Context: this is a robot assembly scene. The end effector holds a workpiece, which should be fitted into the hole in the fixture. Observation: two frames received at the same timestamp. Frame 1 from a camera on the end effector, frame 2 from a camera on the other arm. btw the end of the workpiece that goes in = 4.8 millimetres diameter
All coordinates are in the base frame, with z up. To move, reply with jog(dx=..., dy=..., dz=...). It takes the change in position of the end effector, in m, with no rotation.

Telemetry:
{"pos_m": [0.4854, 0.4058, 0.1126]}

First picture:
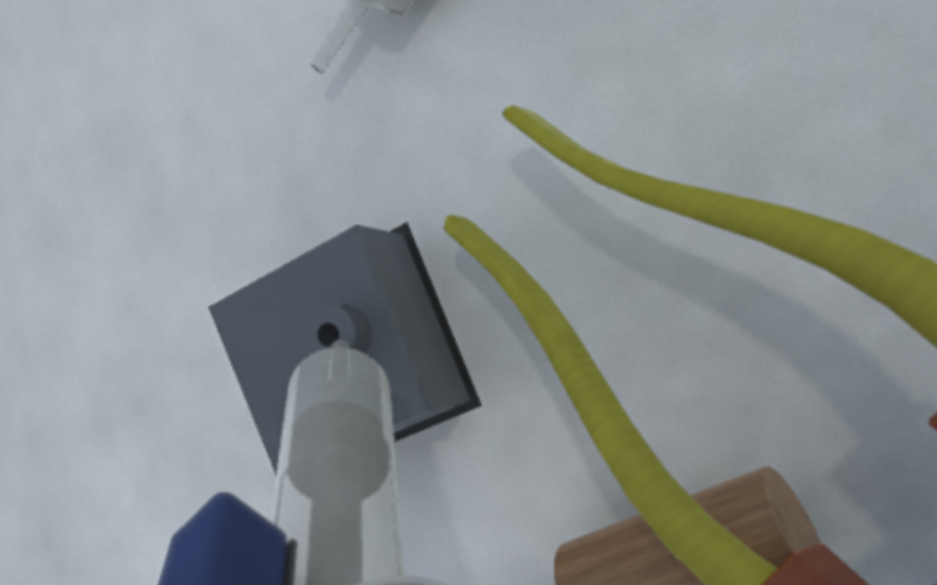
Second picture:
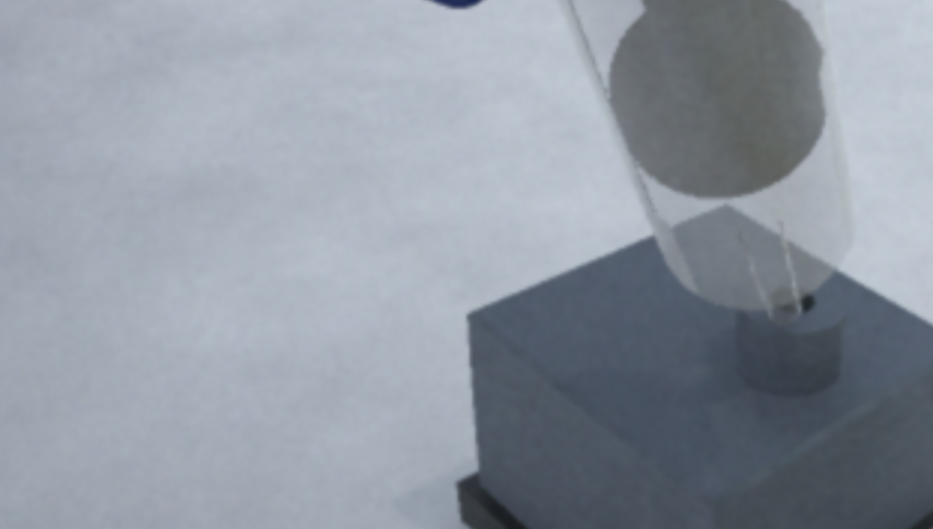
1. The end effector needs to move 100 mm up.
jog(dx=0.0000, dy=0.0000, dz=0.1000)
